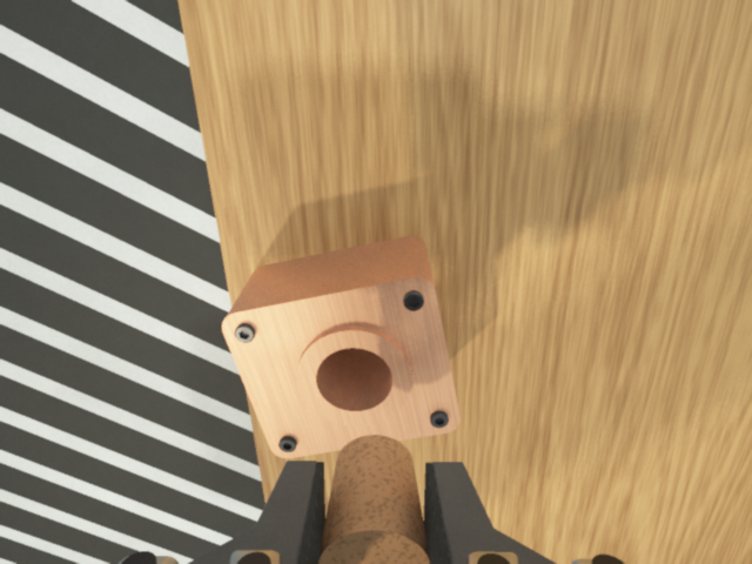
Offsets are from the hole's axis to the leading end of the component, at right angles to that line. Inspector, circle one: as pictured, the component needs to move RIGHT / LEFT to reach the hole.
Left

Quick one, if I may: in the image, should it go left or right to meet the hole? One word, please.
left

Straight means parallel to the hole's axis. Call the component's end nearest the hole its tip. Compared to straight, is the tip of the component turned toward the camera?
No

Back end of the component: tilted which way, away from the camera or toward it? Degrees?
Toward the camera, 1.9°

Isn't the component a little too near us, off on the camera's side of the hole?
No

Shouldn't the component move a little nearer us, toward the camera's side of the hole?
Yes

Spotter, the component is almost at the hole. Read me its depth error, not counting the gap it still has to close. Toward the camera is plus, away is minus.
-7 mm
